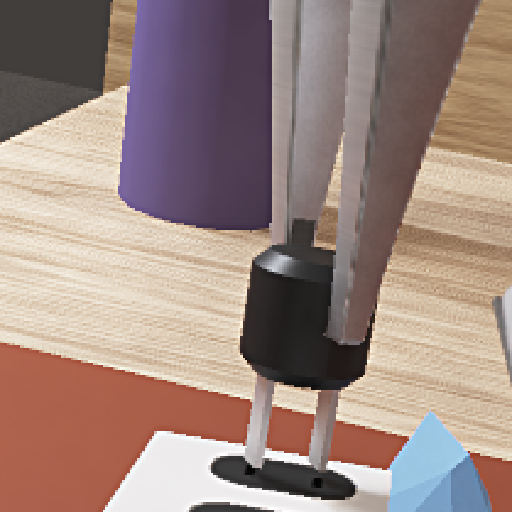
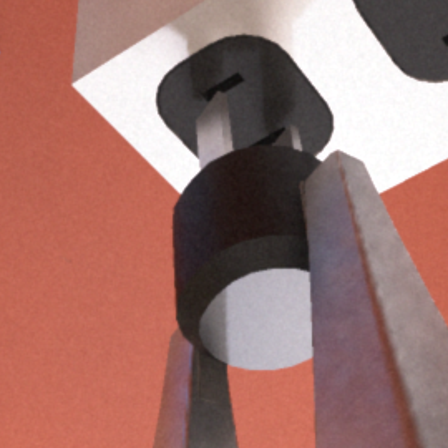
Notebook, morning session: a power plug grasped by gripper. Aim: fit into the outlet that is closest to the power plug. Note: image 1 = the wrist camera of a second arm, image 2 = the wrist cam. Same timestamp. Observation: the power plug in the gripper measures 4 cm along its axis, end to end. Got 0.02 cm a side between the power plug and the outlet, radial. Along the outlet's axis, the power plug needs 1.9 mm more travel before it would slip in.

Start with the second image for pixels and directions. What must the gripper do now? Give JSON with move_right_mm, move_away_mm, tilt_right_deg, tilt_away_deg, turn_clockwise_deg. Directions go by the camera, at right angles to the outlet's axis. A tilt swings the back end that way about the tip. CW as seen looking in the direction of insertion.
{"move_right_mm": 0.1, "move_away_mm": -0.2, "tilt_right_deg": -1, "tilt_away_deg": 0, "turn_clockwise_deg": 24}

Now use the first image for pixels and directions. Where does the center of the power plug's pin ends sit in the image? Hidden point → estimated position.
(284, 466)

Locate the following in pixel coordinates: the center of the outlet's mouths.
(283, 476)

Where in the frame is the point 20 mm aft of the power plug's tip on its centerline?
(301, 362)

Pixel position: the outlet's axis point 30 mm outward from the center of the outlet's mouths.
(309, 319)

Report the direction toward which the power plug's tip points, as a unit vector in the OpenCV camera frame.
[-0.16, 0.94, 0.29]

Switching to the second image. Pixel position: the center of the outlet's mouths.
(246, 114)

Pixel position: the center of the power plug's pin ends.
(247, 122)

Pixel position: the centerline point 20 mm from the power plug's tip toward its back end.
(258, 212)

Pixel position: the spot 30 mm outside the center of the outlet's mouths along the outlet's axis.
(262, 255)

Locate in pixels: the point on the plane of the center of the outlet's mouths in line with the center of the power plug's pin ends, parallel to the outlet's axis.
(246, 115)

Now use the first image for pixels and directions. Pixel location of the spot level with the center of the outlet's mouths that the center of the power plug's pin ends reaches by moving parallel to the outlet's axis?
(283, 476)

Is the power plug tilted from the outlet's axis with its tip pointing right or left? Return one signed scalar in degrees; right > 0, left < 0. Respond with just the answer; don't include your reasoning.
0
